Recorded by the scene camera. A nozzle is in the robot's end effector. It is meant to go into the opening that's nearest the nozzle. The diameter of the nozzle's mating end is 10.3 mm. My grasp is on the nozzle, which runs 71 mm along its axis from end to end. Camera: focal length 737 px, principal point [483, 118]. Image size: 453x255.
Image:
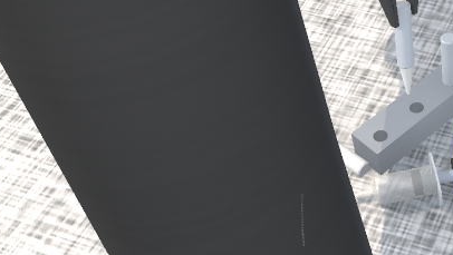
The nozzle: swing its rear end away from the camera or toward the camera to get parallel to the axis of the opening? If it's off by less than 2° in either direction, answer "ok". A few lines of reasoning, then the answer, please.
Tip at [408, 94]
50 mm back along its center line: [403, 31]
If it were straight, that would be at [403, 45]
The difference has a component of 17.4 px away from the camera
At about 1.0 px/mm, that's 17.4 / 1.0 = 17.4 mm
Its rear end leans asin(17.4 / 50) = 20° that way, so its tip points toward the camera
=> toward
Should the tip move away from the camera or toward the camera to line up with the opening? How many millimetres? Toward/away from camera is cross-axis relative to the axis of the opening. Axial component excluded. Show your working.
Tip at [408, 94], opening at [416, 107]
Gap along the axis ≈ 21.9 mm
Pushed straight in, it lands at [410, 113]
Its miss has a component of 4.8 px toward the camera
Scale that way ≈ 0.99 px/mm
Offset = 4.8 / 0.99 = 4.8 mm
=> away, 4.8 mm
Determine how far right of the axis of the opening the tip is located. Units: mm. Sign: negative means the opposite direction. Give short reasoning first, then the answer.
Tip at [408, 94], opening at [416, 107]
Gap along the axis ≈ 21.9 mm
Pushed straight in, it lands at [410, 113]
Its miss has a component of 6.6 px left
Scale that way ≈ 1.32 px/mm
Offset = 6.6 / 1.32 = 5.0 mm
=> -5.0
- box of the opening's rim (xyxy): [409, 102, 423, 113]
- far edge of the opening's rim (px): [416, 102]
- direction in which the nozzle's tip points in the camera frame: [0.02, 0.87, 0.50]
